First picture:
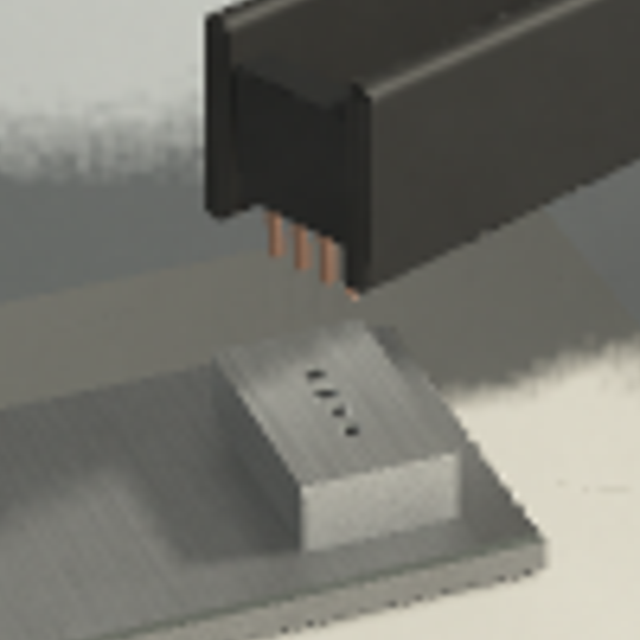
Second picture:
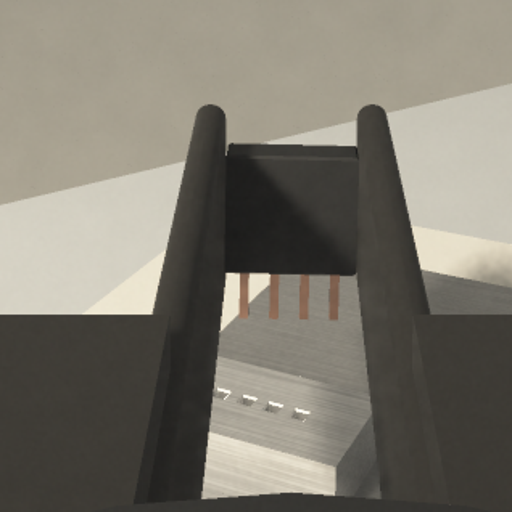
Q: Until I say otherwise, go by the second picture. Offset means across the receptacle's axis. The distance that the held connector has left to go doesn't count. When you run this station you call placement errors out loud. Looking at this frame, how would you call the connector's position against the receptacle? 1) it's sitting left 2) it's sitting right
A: 2

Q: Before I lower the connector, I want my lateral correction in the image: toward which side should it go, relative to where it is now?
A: The left.

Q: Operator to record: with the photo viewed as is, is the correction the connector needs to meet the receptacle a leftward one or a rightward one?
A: Leftward

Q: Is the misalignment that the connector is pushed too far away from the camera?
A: No

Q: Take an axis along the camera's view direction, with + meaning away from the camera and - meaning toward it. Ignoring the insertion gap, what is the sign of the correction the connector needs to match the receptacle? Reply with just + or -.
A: +

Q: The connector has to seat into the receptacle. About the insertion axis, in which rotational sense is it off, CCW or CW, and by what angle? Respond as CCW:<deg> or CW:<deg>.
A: CCW:24

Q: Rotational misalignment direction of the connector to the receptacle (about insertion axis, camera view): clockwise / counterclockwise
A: counterclockwise

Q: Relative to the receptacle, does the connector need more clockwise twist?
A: Yes.
